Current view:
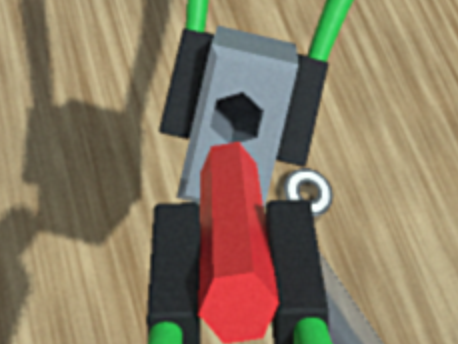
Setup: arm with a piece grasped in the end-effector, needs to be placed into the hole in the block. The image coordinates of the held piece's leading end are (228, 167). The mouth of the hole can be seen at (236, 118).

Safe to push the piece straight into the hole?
Not yet. Tilt the piece's back end 4 degrees left, pivoting on its tip. Twist it 9 degrees counterclockwise, as seen from its back end. Move the piece 0.21 cm to the near side. Then guide it straight in.
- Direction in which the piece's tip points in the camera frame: [-0.04, -0.09, 1.00]
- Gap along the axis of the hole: 2.95 cm
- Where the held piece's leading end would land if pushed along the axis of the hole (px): (234, 127)
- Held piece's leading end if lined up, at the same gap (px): (231, 157)
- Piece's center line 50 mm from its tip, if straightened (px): (213, 271)
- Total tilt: 4 degrees
